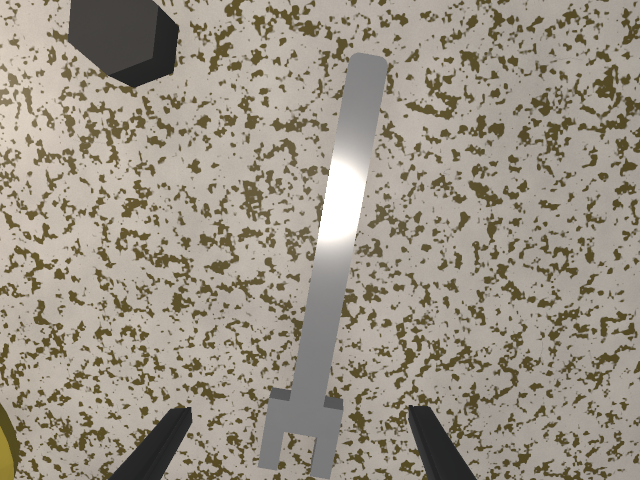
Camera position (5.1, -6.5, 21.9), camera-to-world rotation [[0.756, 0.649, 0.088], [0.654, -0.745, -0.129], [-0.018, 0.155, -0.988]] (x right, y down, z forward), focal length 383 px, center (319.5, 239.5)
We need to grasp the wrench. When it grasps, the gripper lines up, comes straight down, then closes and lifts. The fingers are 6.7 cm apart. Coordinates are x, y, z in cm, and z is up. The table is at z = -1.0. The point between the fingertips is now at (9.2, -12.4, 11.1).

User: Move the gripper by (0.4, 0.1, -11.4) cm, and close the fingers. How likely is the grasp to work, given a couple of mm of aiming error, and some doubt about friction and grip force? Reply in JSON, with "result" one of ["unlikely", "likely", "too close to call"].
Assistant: {"result": "likely"}
